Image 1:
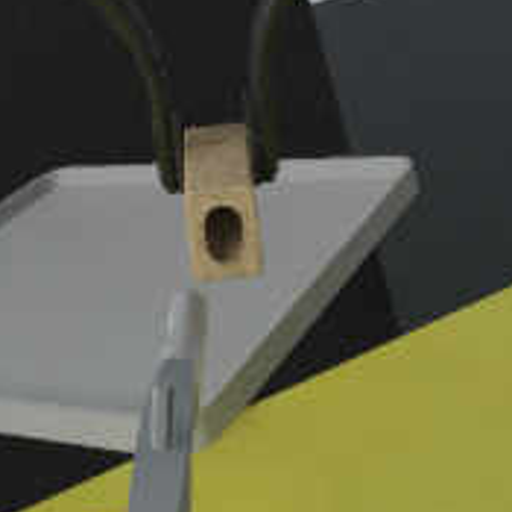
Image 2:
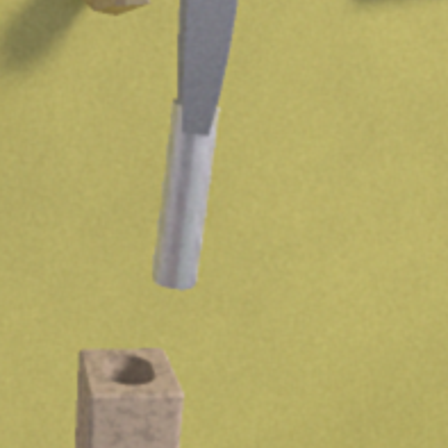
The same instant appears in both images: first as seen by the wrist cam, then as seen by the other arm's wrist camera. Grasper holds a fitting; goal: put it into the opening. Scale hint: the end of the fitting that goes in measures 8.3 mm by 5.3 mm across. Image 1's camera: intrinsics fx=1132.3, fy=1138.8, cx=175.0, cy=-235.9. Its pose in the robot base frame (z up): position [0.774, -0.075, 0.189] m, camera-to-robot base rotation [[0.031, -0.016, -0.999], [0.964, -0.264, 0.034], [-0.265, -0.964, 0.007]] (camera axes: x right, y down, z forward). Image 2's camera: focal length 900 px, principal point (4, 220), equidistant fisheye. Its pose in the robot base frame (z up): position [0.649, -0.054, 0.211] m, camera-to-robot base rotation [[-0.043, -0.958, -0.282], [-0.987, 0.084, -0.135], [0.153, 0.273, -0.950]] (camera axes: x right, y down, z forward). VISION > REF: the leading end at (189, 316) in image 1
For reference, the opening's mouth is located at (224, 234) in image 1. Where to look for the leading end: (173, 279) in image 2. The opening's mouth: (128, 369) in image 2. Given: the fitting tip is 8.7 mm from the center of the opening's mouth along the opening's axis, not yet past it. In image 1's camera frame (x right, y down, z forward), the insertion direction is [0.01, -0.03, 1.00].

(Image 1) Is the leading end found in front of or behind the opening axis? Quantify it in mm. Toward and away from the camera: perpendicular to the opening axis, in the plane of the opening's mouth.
7.8 mm behind

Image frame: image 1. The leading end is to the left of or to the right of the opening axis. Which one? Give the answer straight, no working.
Left

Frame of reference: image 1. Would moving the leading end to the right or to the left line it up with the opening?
Right

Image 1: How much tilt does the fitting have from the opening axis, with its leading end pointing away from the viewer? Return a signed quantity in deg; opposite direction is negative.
0
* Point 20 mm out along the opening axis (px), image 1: (228, 301)
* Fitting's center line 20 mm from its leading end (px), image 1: (177, 399)
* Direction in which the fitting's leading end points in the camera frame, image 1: [0.09, -0.03, 1.00]
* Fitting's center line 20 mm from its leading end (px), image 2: (194, 116)
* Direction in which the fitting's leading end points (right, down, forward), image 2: [-0.08, 0.97, 0.25]
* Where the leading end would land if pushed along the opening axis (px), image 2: (168, 345)
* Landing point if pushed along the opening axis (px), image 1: (190, 286)

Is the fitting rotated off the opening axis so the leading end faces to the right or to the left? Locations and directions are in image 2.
Left

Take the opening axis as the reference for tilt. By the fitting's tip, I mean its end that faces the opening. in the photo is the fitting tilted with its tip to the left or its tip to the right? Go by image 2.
left
